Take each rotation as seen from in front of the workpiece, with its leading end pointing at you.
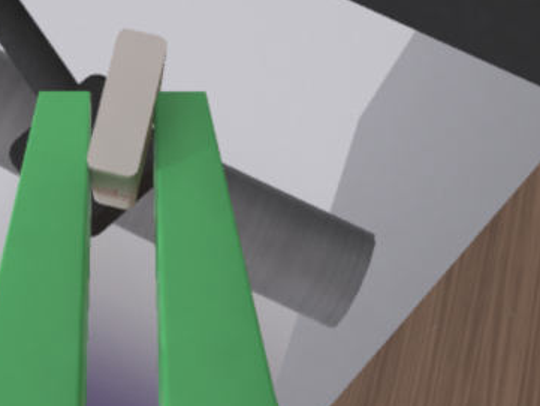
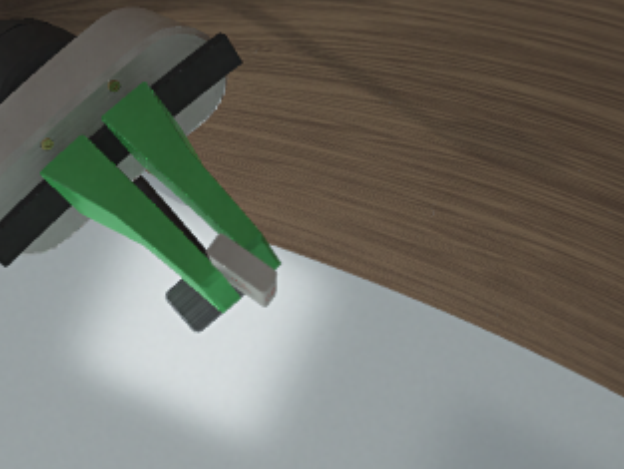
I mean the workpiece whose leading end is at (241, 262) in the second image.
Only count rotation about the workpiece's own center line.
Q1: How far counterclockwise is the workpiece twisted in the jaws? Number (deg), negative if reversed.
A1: 13
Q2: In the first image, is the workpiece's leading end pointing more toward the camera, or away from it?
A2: away
